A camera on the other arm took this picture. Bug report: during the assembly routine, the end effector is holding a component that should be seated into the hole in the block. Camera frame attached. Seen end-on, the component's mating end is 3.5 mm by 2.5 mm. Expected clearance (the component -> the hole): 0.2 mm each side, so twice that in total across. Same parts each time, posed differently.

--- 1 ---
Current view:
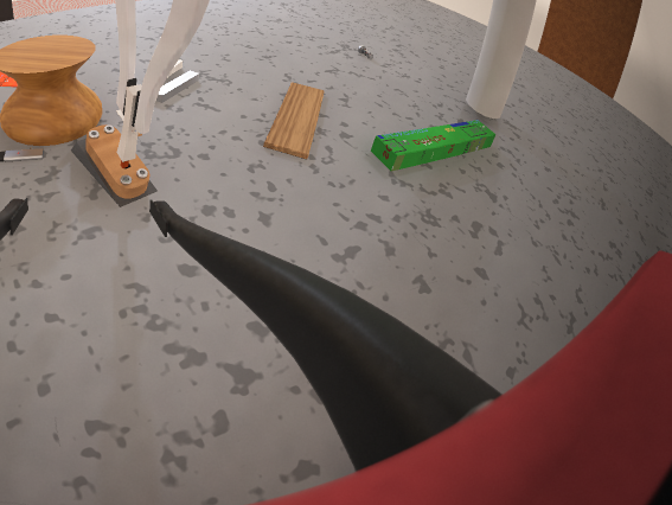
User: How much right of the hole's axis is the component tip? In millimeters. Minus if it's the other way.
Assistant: -1.1

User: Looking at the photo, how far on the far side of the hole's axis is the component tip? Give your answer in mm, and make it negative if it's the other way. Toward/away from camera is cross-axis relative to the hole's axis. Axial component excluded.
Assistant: -2.7

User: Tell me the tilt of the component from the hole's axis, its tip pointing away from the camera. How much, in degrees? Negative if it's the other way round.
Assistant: -4
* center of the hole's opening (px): (126, 165)
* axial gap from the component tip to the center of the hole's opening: 2.9 mm

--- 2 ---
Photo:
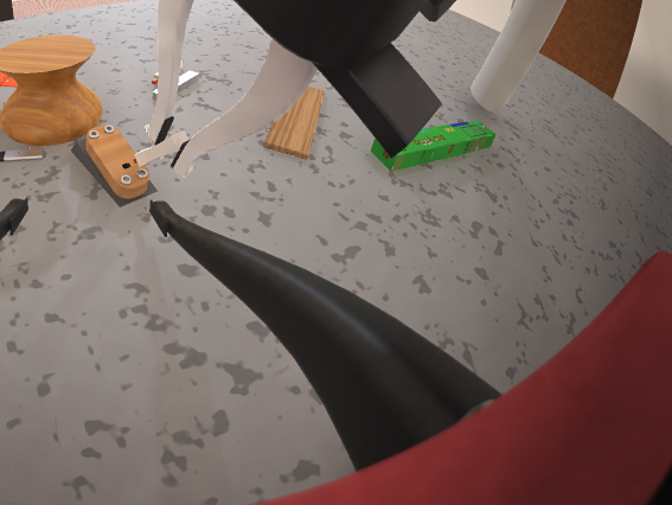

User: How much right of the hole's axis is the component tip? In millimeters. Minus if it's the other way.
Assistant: +4.6

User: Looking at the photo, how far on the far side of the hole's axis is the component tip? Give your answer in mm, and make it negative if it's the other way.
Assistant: +2.1

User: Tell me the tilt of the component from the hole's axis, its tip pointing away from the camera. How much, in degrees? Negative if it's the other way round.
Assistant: +27
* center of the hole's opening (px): (126, 165)
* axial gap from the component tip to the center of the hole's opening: 3.1 mm

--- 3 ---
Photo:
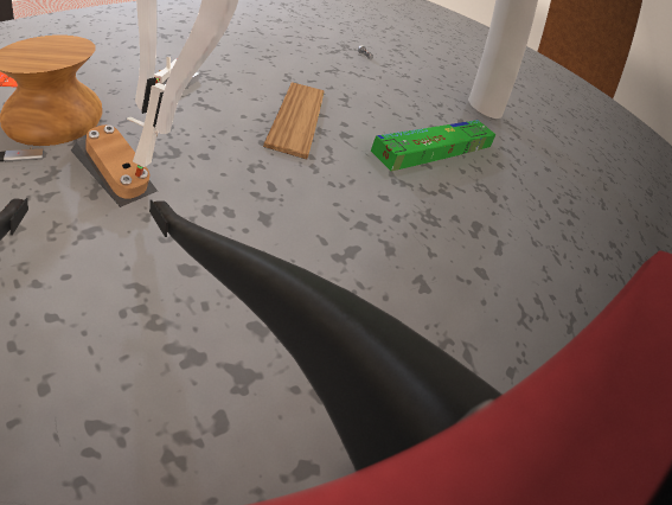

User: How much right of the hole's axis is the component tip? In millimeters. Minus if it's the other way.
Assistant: +6.7

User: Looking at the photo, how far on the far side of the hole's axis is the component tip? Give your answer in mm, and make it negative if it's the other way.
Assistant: -6.8

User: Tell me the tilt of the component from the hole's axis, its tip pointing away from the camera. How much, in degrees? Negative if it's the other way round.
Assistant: -20
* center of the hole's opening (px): (126, 165)
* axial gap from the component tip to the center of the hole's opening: 2.9 mm

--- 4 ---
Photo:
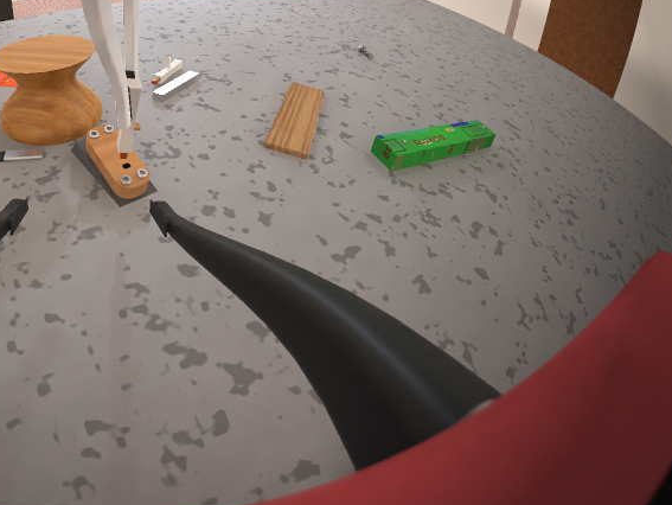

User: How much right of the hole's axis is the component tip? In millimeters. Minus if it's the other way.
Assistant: -2.2

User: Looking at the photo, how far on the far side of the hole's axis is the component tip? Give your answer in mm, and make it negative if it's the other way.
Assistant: -1.0

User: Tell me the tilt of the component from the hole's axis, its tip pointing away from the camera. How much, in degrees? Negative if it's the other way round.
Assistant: +1
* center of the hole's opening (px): (126, 165)
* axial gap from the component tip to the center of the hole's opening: 7.2 mm

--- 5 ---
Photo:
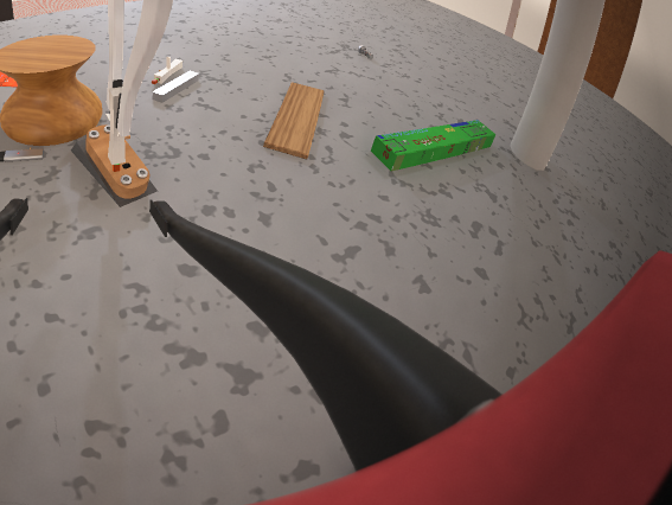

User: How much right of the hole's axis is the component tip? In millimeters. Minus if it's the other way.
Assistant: -4.7

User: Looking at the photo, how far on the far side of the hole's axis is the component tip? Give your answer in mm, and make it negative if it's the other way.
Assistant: -4.0

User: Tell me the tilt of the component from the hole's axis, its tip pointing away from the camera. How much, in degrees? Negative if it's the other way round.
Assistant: -6
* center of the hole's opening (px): (126, 165)
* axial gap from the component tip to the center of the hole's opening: 0.3 mm
